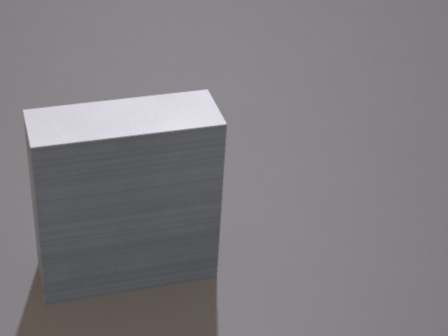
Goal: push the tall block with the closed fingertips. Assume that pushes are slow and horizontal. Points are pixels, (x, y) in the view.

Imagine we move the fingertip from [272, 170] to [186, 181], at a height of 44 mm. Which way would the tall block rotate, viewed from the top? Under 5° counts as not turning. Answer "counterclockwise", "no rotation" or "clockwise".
clockwise

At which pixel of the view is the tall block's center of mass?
[125, 198]

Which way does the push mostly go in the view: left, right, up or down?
left
